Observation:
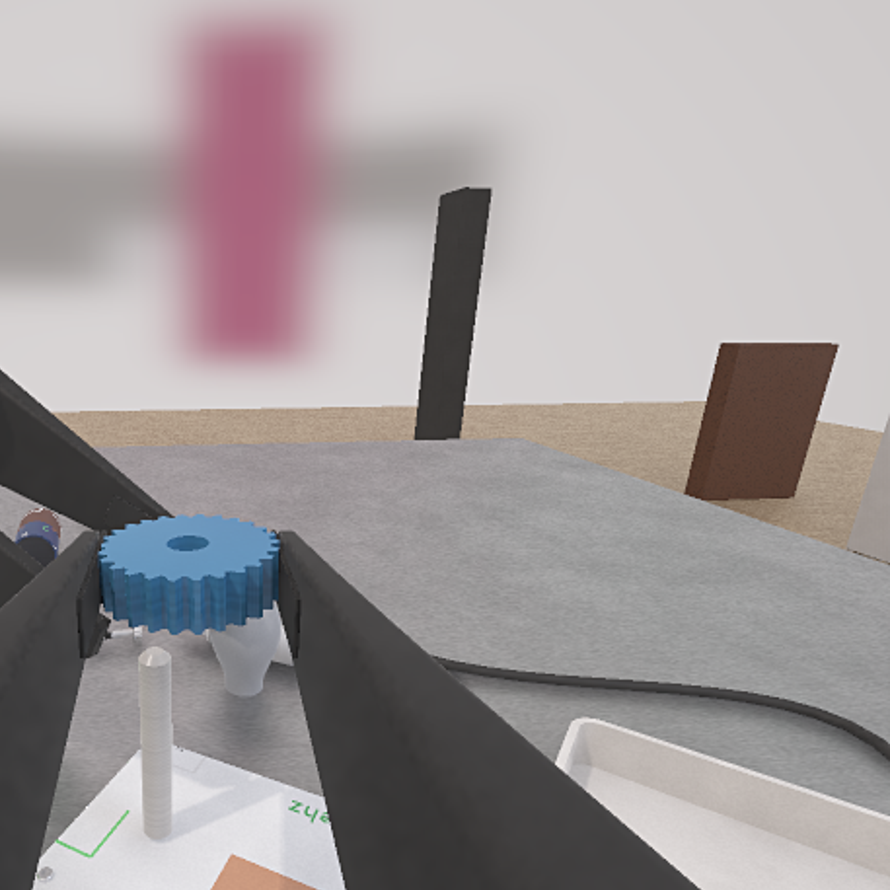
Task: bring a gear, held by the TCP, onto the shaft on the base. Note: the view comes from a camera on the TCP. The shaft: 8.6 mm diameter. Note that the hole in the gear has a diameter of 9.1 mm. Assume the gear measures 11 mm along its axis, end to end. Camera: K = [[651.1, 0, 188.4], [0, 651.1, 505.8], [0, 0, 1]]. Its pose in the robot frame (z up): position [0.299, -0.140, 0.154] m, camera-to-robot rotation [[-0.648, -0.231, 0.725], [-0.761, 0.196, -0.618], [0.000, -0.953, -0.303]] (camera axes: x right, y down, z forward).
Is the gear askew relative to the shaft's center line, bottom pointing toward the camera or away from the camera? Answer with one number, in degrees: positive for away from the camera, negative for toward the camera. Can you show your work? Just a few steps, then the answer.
If it were straight, the gear would be seen about 65° from end-on
It's seen about 65° from end-on
Its back end leans 65 - 65 = 0°
=> 0
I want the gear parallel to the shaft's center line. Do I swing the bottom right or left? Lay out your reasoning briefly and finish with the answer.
Bottom at [189, 591]
10 mm back along its center line: [188, 548]
If it were straight, that would be at [189, 548]
The difference has a component of 1.7 px left
At about 4.71 px/mm, that's 1.7 / 4.71 = 0.4 mm
Its back end leans asin(0.4 / 10) = 2° that way, so its bottom points right
=> left
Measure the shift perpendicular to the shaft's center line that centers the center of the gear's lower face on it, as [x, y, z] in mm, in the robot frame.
[22.6, -7.3, 0.0]
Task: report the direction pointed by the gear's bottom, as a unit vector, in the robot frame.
[-0.02, -0.03, -1.00]
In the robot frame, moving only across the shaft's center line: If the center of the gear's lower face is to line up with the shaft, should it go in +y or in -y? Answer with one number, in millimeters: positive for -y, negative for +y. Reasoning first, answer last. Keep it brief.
Move right ≈ -8.4 mm, along [-0.62, -0.78, 0.00]
Move away from the camera ≈ 22.2 mm, along [0.78, -0.62, 0.00]
y: -8.4 × -0.78 + 22.2 × -0.62 = -7.2 mm
=> +7.2
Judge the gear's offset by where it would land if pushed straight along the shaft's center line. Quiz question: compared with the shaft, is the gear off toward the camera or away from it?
Toward it
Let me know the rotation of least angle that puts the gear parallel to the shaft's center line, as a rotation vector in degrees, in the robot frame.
[2, -1, 0]
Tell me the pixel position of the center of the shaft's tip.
[154, 651]
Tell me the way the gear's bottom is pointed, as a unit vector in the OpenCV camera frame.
[0.04, 0.95, 0.30]
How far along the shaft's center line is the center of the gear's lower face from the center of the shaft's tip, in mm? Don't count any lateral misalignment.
27.4 mm
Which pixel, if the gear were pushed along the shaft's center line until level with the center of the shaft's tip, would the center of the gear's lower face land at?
[189, 700]
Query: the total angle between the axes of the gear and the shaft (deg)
2°
